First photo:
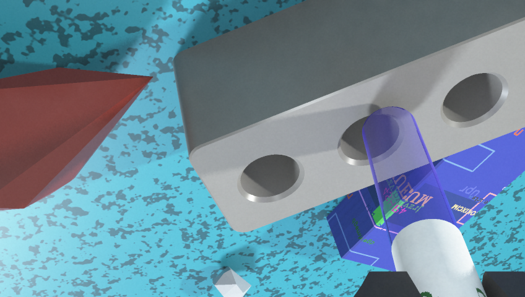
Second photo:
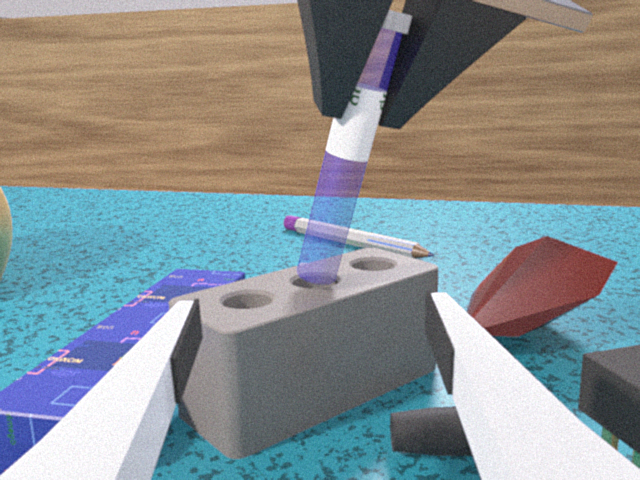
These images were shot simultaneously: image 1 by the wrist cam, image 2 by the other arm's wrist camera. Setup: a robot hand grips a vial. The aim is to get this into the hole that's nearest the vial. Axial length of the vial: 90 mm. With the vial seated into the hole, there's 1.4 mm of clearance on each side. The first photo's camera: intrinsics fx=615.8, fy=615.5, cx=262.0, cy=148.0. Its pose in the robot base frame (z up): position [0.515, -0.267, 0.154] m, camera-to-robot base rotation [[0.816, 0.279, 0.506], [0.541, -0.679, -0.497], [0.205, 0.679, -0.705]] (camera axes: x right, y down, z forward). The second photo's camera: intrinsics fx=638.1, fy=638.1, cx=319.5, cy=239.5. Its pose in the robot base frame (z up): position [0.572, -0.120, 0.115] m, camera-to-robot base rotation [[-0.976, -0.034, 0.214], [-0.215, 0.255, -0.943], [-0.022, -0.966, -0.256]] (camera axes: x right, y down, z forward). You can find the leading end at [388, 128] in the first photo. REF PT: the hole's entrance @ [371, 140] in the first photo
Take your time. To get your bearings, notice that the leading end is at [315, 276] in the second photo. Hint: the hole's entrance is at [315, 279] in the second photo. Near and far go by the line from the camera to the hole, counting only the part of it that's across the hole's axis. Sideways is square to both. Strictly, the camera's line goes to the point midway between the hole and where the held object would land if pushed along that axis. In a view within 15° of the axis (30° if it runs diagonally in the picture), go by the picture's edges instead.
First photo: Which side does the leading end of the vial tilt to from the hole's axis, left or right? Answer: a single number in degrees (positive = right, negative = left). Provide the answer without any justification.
6
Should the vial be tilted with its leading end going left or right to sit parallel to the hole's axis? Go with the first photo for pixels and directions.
left
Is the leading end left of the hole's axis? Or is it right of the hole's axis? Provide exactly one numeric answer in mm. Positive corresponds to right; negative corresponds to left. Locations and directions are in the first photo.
5
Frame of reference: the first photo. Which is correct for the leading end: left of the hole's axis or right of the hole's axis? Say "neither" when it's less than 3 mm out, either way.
right
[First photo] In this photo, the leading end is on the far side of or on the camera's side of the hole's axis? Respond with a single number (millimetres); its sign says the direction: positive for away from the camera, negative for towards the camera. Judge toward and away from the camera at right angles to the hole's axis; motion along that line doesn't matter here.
-5
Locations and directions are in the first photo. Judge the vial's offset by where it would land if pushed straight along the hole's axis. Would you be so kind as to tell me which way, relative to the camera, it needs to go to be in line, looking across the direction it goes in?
Away from the camera
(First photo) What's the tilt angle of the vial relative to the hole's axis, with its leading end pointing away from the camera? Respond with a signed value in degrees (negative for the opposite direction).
15
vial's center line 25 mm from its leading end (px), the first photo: [407, 186]
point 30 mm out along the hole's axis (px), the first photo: [413, 226]
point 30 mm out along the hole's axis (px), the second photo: [312, 197]
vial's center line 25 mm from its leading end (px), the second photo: [332, 210]
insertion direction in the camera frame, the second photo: [0.02, 0.97, 0.26]
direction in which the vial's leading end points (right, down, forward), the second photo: [-0.23, 0.91, 0.34]
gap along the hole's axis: 4 mm
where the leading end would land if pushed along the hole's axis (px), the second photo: [315, 286]
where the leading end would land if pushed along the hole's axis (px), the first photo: [383, 118]
